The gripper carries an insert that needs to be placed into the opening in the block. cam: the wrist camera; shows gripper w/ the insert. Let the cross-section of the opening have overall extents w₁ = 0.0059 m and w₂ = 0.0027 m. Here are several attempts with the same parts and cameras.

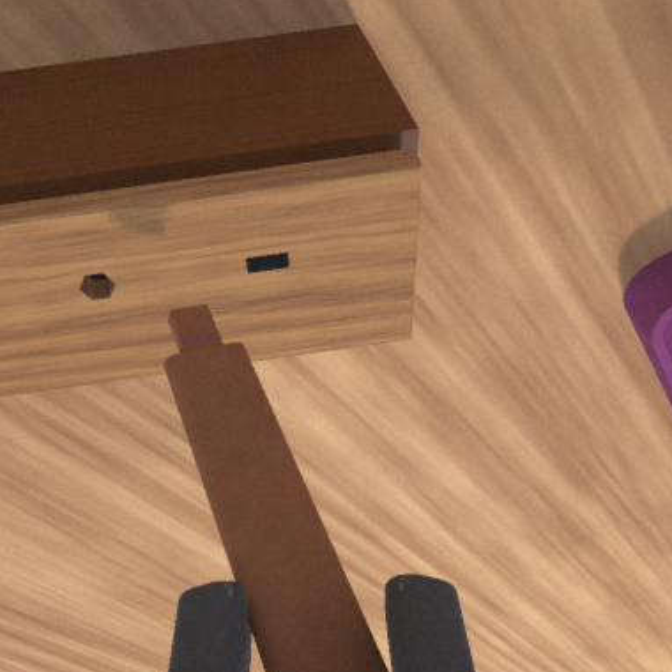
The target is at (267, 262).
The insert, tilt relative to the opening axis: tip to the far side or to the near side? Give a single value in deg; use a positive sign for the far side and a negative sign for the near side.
-18
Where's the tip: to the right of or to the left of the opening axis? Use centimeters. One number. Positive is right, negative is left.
-1.17

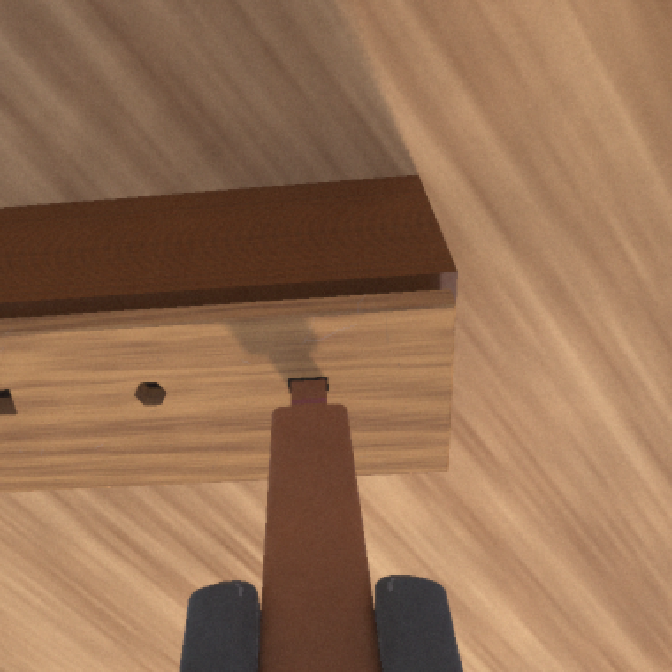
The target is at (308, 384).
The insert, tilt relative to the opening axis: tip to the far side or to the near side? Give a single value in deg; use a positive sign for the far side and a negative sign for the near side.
0
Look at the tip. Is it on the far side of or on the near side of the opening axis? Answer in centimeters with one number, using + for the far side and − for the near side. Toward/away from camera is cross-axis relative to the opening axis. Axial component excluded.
0.00
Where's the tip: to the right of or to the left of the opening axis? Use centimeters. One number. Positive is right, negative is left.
0.00

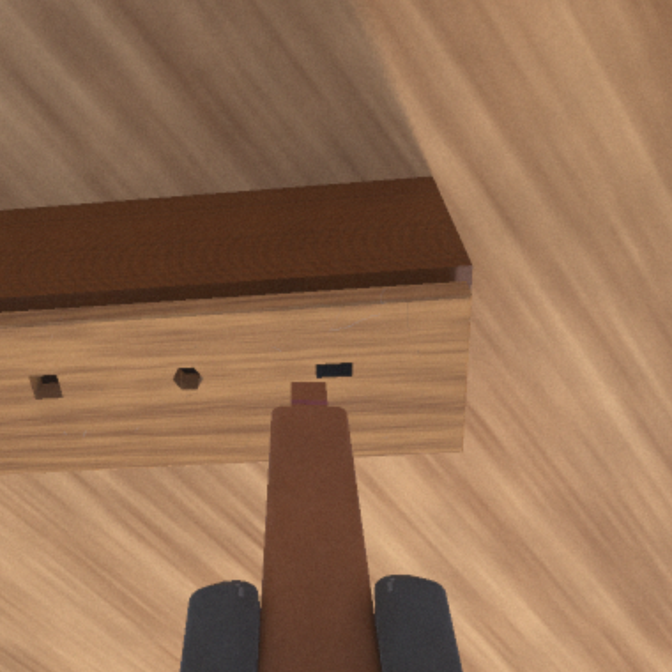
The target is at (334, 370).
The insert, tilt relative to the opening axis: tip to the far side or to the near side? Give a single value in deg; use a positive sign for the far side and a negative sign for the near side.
0
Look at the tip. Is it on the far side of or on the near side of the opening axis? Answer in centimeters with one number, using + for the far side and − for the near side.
-0.37
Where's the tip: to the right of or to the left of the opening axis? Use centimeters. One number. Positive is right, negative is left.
-0.42

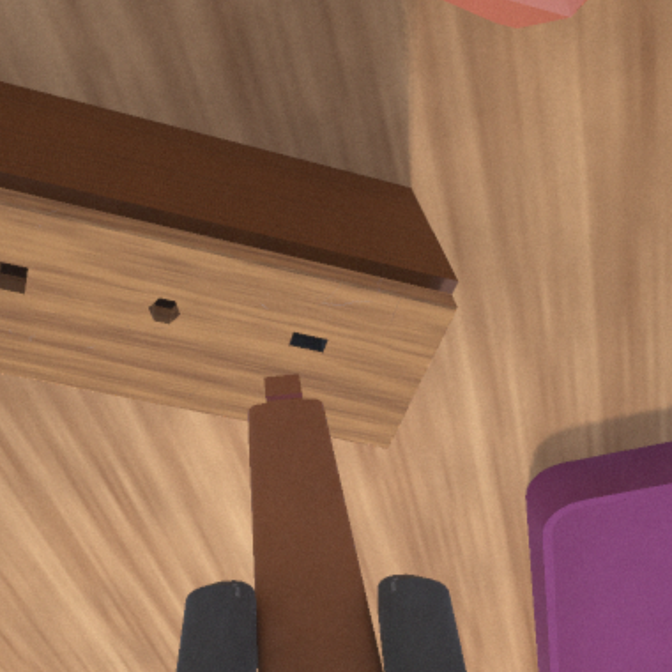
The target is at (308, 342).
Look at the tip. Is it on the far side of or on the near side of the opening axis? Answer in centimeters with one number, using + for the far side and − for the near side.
-0.24
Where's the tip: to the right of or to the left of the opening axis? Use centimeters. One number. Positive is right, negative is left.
-0.49

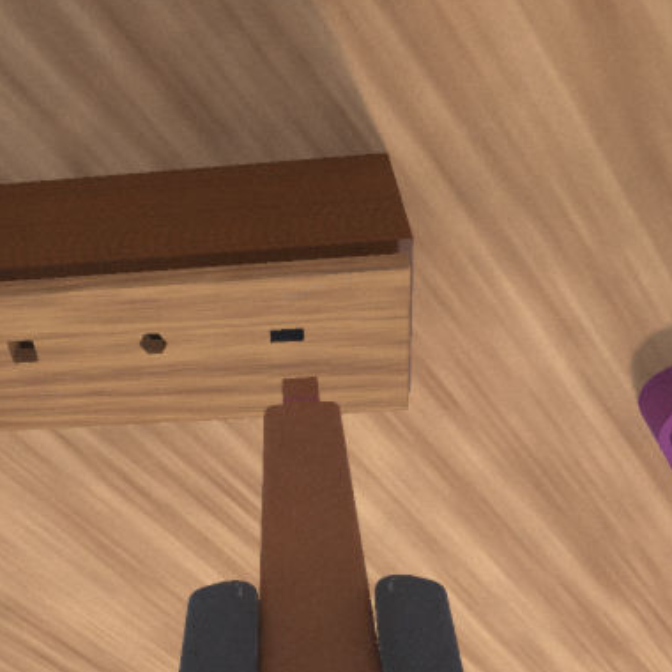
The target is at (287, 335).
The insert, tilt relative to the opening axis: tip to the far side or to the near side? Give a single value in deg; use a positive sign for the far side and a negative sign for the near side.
2
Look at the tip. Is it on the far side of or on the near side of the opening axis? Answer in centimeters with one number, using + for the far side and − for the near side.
-0.59
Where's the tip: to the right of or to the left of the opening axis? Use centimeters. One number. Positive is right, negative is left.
0.20

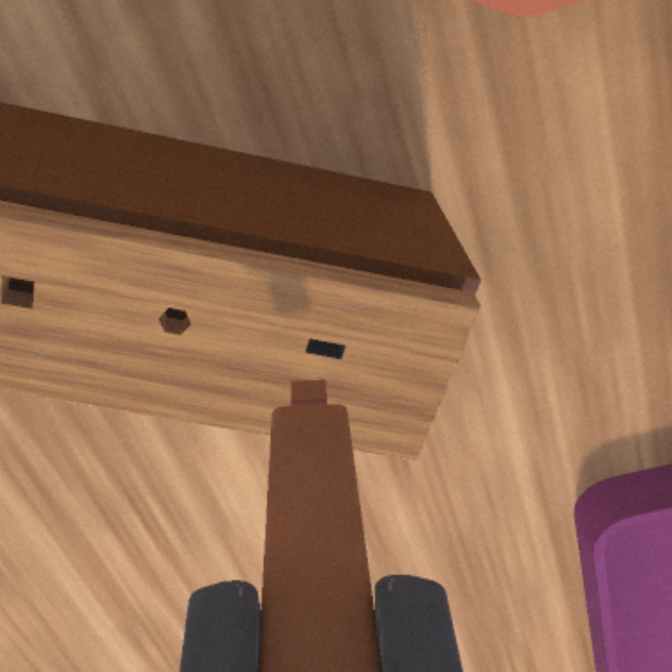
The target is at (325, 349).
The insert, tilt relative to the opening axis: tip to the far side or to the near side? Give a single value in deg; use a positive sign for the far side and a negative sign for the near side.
-1
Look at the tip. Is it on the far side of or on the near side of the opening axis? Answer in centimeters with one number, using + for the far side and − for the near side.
0.09
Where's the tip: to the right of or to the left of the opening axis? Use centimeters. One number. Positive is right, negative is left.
-0.33
